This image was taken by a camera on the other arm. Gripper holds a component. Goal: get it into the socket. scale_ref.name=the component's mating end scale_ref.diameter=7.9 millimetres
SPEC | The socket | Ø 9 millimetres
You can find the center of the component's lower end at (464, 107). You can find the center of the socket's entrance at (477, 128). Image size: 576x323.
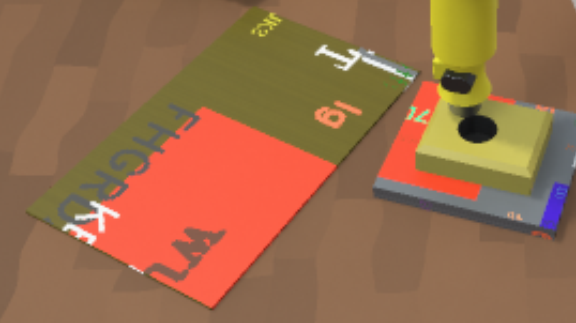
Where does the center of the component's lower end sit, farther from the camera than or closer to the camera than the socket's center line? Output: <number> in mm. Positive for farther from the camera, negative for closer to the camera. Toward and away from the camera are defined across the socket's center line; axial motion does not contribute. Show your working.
Tip at (464, 107), socket at (477, 128)
Gap along the axis ≈ 0.3 mm
Pushed straight in, it lands at (464, 108)
Its miss has a component of 20.5 px farther from the camera
Scale that way ≈ 3.01 px/mm
Offset = 20.5 / 3.01 = 6.8 mm
Answer: 6.8
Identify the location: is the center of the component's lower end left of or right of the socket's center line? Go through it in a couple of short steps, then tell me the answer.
Tip at (464, 107), socket at (477, 128)
Gap along the axis ≈ 0.3 mm
Pushed straight in, it lands at (464, 108)
Its miss has a component of 13.1 px left
Scale that way ≈ 4.27 px/mm
Offset = 13.1 / 4.27 = 3.1 mm
Answer: Left
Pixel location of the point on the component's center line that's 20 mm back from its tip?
(464, 41)
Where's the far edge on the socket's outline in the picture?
(477, 115)
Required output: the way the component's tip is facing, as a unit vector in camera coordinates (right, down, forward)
[0.02, 0.72, 0.70]
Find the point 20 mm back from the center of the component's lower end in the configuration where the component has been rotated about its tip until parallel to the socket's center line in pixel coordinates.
(465, 43)
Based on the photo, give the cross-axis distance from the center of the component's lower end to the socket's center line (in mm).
7.5
